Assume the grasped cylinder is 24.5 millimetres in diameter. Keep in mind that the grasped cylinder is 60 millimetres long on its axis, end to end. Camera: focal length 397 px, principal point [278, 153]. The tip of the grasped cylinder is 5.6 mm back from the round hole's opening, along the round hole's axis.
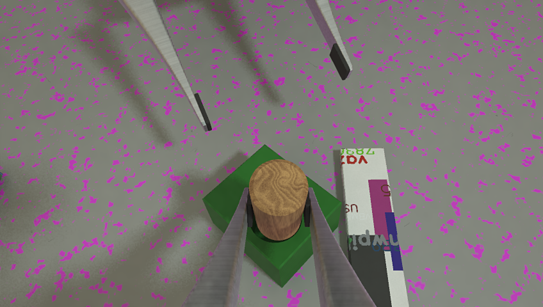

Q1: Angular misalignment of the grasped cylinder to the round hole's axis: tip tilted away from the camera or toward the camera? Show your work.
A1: Tip at [278, 218]
50 mm back along its center line: [278, 192]
If it were straight, that would be at [272, 170]
The difference has a component of 21.1 px toward the camera
At about 1.98 px/mm, that's 21.1 / 1.98 = 10.7 mm
Its top leans asin(10.7 / 50) = 12° that way, so its tip points away from the camera
Answer: Away
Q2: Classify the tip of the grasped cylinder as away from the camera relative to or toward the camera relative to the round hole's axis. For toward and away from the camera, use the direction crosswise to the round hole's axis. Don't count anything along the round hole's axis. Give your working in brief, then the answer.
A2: Tip at [278, 218], round hole at [275, 217]
Gap along the axis ≈ 5.6 mm
Pushed straight in, it lands at [279, 222]
Its miss has a component of 5.6 px toward the camera
Scale that way ≈ 1.64 px/mm
Offset = 5.6 / 1.64 = 3.4 mm
Answer: Toward
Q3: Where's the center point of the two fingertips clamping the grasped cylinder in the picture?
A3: [278, 196]
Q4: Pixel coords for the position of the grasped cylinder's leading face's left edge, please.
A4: [259, 221]
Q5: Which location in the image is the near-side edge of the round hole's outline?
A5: [278, 242]
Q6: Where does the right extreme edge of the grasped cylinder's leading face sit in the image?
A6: [297, 216]
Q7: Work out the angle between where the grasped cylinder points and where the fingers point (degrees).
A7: 45°
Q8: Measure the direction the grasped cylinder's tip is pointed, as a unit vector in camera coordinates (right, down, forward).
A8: [0.00, 0.38, 0.93]
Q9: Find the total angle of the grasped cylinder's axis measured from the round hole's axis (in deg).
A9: 12°
